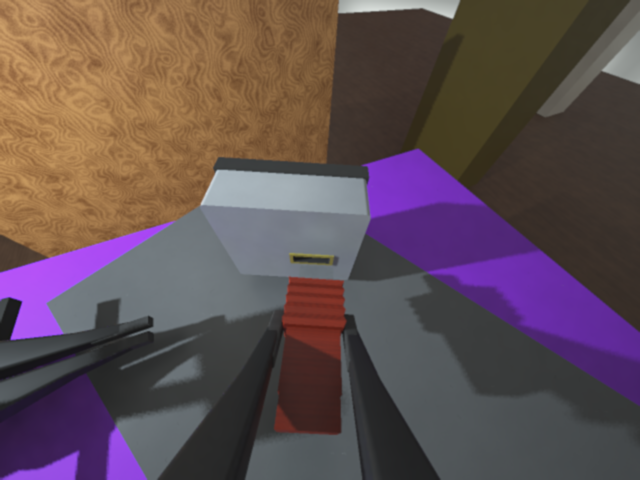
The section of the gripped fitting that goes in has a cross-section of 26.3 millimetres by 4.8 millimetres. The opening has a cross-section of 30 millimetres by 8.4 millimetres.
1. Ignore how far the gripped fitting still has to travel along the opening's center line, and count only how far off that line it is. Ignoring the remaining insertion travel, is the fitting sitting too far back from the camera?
No.

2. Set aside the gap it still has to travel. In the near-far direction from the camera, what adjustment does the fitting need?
Move it farther from the camera.

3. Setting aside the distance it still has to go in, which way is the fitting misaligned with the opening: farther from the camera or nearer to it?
Nearer

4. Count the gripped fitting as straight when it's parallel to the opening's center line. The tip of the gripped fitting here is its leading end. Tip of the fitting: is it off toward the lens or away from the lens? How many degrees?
Away from the lens, 11°

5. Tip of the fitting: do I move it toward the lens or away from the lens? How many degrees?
Toward the lens, 11°

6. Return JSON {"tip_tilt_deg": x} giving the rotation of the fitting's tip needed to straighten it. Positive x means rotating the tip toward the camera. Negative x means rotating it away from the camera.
{"tip_tilt_deg": 11}

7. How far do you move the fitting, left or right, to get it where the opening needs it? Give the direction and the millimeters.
4.7 mm left

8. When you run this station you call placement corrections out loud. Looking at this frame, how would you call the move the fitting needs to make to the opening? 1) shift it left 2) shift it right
1
